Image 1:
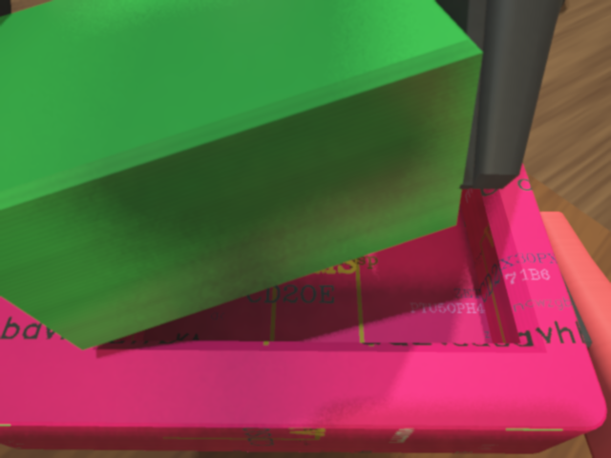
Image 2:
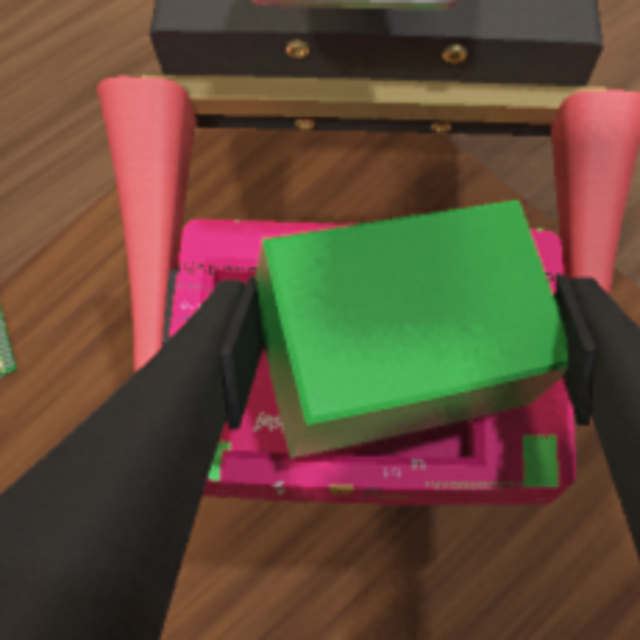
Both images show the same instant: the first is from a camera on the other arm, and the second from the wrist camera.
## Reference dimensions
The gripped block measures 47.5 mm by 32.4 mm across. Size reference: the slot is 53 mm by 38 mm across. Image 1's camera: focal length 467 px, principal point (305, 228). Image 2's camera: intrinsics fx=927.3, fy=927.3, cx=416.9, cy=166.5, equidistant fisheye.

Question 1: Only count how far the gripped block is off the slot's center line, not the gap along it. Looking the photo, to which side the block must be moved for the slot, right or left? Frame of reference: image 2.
Left
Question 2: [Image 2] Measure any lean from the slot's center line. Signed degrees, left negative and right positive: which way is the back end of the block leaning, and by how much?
+10°
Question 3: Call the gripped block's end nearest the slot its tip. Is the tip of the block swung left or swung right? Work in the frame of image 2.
It's swung left.
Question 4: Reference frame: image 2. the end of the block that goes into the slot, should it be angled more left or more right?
right
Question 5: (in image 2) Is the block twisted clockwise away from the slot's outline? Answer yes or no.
No
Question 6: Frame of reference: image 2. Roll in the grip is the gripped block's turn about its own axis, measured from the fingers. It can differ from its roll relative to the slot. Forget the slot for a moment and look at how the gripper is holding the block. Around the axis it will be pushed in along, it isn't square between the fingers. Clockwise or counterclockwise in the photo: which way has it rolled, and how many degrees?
counterclockwise, 15 degrees
